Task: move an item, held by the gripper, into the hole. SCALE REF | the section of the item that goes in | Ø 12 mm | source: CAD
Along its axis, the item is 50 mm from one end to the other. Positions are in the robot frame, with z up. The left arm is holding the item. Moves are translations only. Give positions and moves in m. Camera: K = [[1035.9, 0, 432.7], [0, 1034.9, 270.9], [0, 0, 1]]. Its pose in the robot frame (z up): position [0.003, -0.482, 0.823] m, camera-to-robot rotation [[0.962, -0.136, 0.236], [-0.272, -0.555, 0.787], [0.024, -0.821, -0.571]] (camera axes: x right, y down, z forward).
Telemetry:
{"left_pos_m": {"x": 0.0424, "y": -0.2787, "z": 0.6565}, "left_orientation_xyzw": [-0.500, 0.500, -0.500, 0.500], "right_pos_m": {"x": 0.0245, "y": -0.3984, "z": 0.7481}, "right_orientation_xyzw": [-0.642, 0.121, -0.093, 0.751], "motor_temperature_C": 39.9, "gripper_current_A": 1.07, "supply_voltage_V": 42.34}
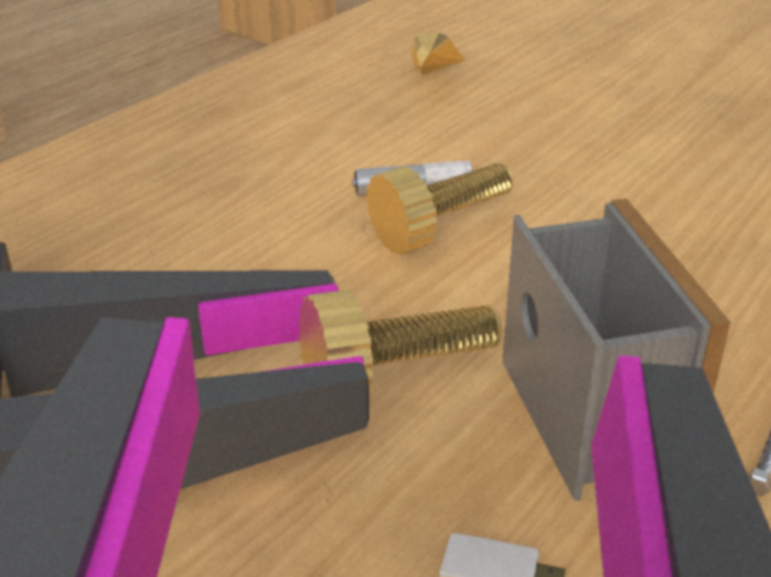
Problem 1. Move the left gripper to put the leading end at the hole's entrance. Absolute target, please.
{"x": 0.0529, "y": -0.2784, "z": 0.6575}
